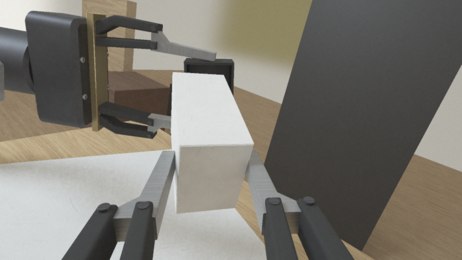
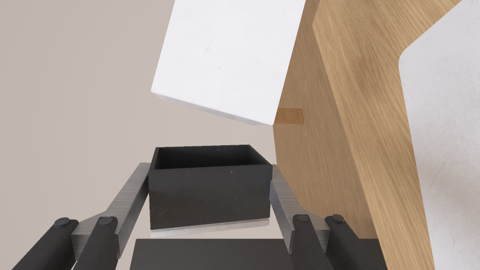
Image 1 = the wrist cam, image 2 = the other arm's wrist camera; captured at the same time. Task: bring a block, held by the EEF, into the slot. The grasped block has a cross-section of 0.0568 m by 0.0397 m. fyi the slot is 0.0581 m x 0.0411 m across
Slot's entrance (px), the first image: (209, 96)
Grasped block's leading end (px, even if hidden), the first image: (195, 104)
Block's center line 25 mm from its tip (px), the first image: (199, 121)
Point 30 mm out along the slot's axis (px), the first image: (209, 105)
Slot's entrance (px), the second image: (208, 155)
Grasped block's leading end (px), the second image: (211, 111)
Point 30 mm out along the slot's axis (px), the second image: (209, 104)
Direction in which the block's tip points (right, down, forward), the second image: [-0.25, 0.97, -0.02]
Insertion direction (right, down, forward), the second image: [-0.03, 0.98, 0.20]
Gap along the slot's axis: 27 mm
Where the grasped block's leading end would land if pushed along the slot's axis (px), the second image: (211, 161)
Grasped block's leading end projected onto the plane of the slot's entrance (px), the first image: (197, 96)
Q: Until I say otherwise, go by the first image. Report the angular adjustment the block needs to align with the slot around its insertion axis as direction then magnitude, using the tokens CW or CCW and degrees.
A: CCW 6
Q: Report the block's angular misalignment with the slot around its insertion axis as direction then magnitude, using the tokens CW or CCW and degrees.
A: CW 6
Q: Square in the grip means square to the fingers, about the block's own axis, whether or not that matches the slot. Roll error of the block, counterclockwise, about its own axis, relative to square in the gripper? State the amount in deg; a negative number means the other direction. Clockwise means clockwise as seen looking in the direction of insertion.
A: -7
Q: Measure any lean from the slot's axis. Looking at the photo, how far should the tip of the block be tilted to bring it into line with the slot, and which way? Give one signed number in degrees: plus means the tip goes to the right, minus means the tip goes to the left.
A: 8°
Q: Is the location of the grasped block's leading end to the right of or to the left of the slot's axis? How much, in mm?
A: Left, 11 mm
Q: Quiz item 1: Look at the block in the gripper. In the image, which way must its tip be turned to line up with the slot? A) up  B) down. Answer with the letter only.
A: B
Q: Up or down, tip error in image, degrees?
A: Up 16°
